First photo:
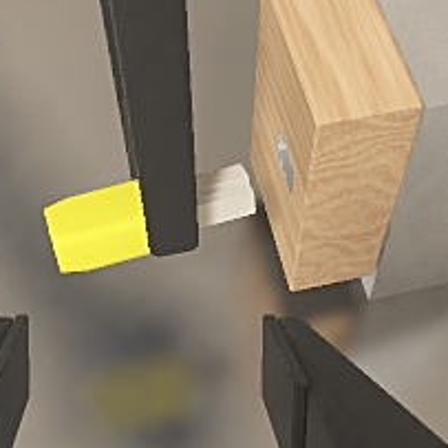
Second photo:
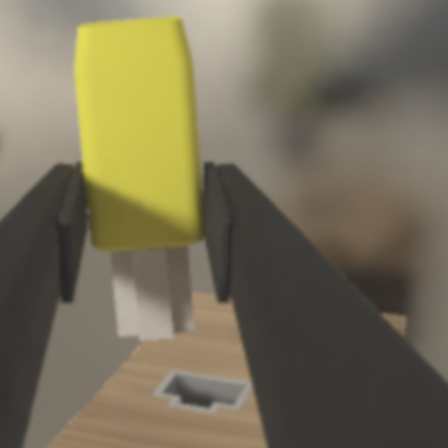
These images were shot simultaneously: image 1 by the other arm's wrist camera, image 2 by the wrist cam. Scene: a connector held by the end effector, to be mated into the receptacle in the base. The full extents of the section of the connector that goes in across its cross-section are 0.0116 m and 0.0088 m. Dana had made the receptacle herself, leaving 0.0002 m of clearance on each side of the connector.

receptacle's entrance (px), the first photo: (285, 161)
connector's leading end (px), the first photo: (247, 188)
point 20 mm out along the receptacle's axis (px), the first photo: (206, 176)
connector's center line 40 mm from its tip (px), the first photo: (85, 231)
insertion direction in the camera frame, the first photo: [0.98, -0.18, 0.07]
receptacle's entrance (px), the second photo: (204, 389)
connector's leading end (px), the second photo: (156, 326)
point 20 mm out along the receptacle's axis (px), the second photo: (206, 277)
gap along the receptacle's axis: 1.16 cm
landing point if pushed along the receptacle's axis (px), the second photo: (156, 389)
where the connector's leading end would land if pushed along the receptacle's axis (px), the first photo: (293, 179)
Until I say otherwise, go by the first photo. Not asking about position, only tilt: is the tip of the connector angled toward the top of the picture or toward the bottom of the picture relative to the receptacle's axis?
up
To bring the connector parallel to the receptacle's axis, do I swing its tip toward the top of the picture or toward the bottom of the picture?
down
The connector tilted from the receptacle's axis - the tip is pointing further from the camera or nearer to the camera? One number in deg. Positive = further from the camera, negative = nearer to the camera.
2.7
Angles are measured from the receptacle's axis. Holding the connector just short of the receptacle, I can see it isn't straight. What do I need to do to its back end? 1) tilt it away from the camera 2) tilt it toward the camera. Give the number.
1
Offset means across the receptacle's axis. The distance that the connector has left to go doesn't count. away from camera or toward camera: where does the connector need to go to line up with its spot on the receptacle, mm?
away from camera, 6.2 mm
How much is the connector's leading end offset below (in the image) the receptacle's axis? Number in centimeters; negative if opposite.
0.46
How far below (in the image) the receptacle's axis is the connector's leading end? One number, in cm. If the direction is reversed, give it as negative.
0.46
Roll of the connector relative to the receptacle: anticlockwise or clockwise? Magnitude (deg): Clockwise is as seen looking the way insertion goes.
anticlockwise, 21.0 degrees
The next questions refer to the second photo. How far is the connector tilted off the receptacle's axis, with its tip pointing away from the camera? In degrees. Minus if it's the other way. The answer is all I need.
-1.7
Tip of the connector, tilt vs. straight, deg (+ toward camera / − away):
1.7°
